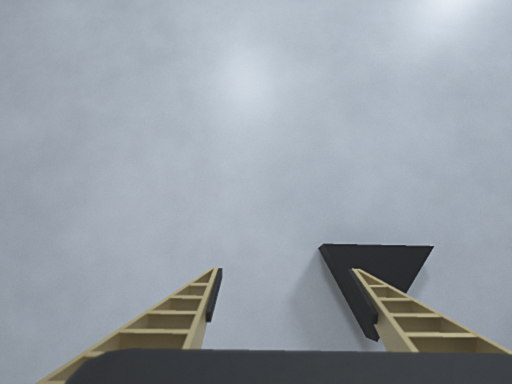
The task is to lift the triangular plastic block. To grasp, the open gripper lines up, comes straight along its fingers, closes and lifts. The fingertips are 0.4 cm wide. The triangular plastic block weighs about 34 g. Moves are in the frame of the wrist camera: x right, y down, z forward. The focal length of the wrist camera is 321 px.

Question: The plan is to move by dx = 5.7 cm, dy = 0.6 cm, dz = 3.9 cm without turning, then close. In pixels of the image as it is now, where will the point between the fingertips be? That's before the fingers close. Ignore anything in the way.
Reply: (379, 265)

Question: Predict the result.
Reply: The fingers miss it, and close on air.
